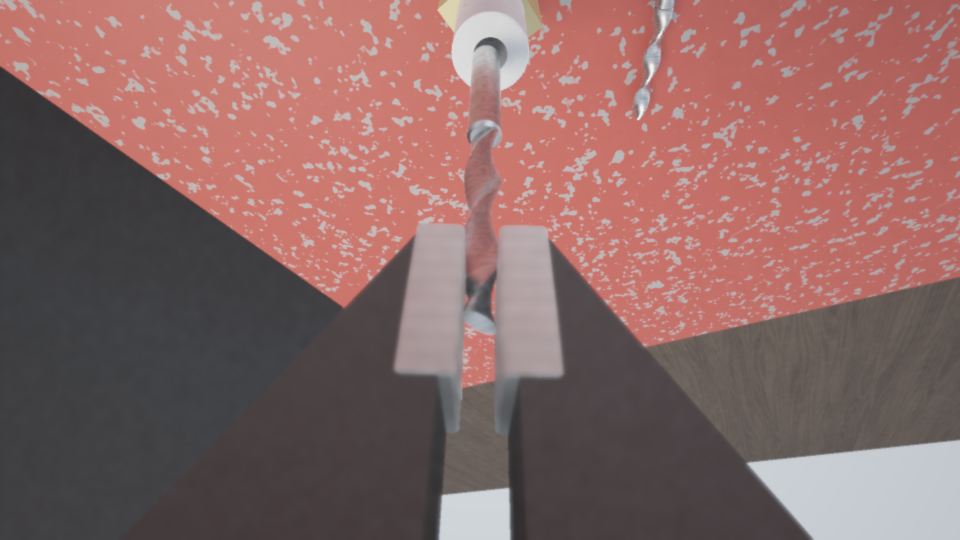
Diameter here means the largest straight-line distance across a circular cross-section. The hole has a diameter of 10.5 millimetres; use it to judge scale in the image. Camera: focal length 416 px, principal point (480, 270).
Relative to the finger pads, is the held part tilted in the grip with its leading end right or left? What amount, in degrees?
0°
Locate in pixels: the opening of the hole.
(490, 55)
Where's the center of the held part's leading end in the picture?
(486, 58)
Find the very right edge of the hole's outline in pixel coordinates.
(507, 55)
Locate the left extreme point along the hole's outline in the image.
(473, 55)
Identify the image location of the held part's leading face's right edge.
(497, 58)
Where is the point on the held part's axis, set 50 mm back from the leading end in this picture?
(483, 157)
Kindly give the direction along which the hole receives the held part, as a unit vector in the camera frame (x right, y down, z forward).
[0.02, -0.77, 0.64]
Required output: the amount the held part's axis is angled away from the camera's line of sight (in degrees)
23°
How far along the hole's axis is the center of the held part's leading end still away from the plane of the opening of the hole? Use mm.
2.2 mm
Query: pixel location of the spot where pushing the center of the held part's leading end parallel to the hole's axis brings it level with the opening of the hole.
(486, 55)
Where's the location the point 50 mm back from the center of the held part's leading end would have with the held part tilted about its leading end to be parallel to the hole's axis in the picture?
(483, 158)
